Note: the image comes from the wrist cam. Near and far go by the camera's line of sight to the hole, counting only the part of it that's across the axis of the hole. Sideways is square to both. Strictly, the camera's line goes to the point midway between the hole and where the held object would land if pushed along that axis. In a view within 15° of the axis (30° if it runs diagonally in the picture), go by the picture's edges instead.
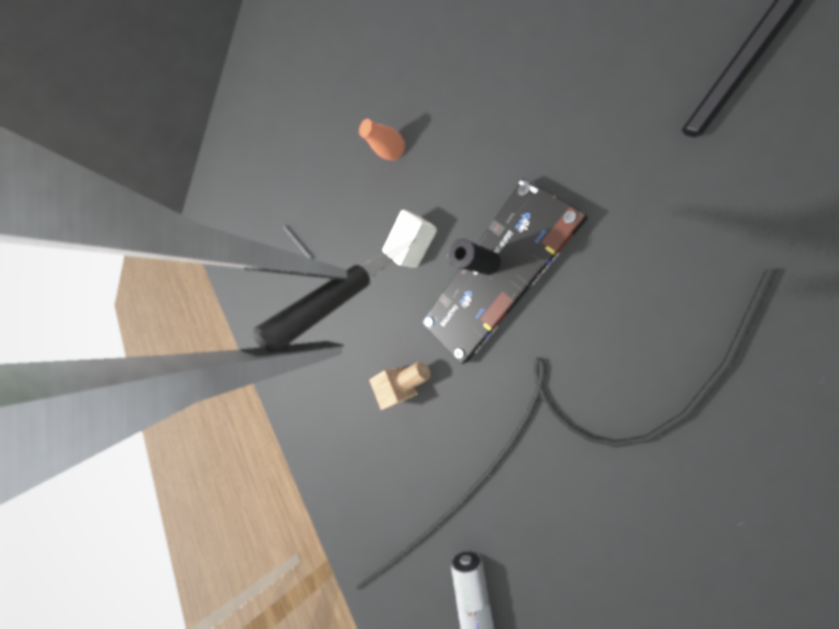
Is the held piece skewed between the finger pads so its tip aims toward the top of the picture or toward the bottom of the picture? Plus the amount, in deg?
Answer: Up, 32 degrees
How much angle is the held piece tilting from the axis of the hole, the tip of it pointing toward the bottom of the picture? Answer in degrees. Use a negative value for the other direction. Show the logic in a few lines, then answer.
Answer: Tip at [415, 238]
50 mm back along its center line: [328, 297]
If it were straight, that would be at [311, 204]
The difference has a component of 84.4 px toward the bottom of the picture
At about 3.33 px/mm, that's 84.4 / 3.33 = 25.3 mm
Its back end leans asin(25.3 / 50) = 30° that way, so its tip points toward the top of the picture
=> -30
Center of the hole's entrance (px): [460, 253]
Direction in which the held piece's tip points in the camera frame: [0.54, -0.53, 0.65]
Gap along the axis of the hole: 39.7 mm
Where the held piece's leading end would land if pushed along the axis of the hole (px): [460, 253]
